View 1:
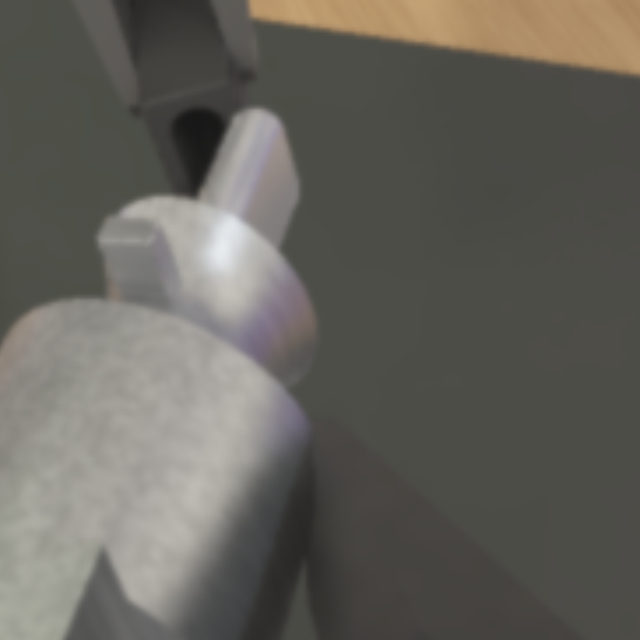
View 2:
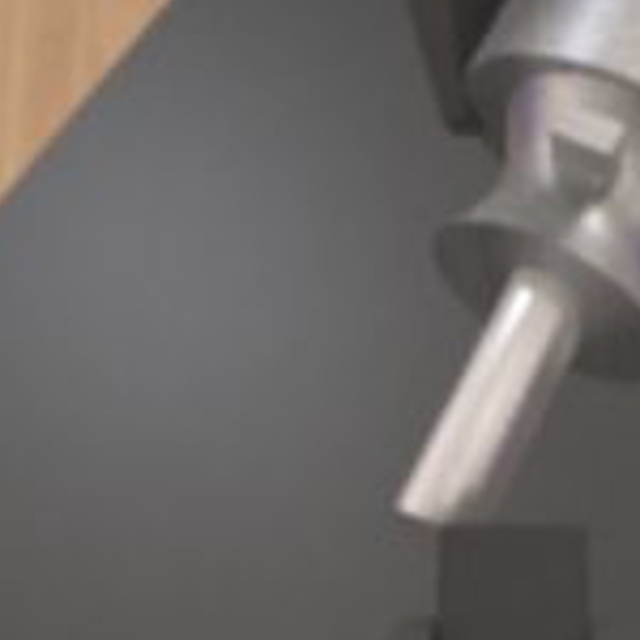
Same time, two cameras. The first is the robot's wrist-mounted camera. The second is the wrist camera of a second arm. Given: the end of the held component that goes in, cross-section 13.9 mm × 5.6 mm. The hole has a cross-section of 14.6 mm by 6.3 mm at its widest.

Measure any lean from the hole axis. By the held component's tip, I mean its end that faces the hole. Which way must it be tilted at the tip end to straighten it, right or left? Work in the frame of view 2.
right

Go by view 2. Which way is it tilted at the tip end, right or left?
left

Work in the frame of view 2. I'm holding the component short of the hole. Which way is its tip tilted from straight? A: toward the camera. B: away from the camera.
B

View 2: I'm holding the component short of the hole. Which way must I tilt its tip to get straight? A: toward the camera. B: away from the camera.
A

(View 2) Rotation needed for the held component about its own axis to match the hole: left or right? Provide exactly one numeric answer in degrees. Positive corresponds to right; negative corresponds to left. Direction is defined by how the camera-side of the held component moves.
1

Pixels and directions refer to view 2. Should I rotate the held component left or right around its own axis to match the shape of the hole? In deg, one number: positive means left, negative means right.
-1

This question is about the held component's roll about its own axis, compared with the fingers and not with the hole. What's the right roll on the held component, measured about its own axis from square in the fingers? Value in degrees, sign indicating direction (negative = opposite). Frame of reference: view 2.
18

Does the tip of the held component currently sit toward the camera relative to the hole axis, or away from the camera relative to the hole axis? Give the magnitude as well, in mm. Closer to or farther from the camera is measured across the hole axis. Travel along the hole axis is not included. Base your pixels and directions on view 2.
1.2 mm away

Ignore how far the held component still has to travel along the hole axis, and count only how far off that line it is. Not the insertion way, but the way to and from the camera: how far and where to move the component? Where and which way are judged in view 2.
1.2 mm closer to the camera
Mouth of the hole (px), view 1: (207, 156)
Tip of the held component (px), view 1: (268, 154)
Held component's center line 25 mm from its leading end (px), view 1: (196, 328)
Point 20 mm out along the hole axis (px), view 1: (228, 286)
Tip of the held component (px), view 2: (431, 541)
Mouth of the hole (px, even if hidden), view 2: (517, 556)
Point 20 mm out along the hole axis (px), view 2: (521, 312)
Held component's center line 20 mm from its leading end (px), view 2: (541, 319)
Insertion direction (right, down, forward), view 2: [-0.02, 0.83, -0.56]
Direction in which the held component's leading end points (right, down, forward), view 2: [-0.44, 0.77, -0.47]
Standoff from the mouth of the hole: 1.3 mm
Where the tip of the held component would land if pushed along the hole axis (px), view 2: (430, 558)
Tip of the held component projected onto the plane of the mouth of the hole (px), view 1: (266, 146)

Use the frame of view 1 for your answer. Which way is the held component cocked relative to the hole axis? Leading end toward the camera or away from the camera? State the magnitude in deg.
2 degrees toward

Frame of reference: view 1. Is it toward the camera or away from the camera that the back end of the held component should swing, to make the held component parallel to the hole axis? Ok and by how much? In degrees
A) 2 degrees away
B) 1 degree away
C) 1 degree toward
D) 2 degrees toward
D
